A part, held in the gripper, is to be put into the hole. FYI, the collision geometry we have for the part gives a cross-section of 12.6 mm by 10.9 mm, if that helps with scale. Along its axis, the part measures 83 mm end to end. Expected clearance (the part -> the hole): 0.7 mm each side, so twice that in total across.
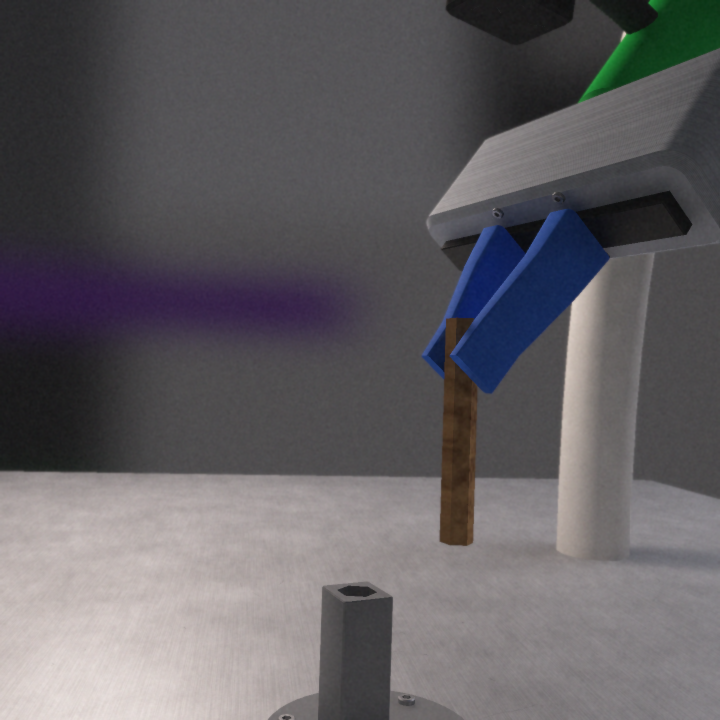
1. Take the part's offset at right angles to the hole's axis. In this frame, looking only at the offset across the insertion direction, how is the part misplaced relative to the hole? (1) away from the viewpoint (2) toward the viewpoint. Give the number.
1

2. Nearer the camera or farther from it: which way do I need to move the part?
Nearer the camera.

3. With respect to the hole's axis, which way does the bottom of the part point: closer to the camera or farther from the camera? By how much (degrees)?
0.0°

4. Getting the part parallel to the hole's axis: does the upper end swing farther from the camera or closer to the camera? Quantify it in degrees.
0.0°

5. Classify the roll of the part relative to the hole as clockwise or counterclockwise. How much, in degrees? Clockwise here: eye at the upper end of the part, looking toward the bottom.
counterclockwise, 5.4°

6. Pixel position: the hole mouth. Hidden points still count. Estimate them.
[357, 591]

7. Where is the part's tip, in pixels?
[456, 542]

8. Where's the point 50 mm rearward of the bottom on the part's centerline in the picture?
[460, 408]

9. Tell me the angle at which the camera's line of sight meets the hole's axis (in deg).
73.9°

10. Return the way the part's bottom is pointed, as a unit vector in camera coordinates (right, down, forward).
[-0.03, 1.00, -0.02]

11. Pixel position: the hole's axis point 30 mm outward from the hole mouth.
[359, 505]

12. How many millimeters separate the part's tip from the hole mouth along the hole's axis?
14.9 mm

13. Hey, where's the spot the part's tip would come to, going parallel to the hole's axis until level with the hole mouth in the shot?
[455, 582]
